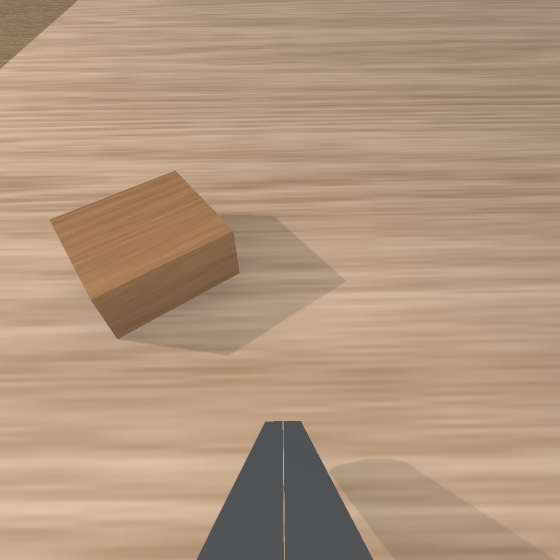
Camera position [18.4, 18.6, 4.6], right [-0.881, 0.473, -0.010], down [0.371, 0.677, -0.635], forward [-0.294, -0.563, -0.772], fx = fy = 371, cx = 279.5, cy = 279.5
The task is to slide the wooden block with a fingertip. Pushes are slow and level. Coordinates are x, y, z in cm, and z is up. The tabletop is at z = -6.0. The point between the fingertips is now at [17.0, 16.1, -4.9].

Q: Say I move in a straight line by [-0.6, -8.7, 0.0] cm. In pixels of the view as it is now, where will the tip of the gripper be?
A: [188, 218]

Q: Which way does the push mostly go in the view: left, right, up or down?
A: up

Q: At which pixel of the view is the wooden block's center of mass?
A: [148, 247]

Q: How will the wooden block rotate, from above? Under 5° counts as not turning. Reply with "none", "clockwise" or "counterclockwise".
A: counterclockwise

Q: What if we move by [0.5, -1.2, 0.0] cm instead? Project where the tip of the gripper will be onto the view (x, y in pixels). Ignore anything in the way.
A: [243, 401]

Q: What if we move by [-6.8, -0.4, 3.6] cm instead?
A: [532, 221]

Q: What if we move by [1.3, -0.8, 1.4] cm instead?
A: [211, 407]
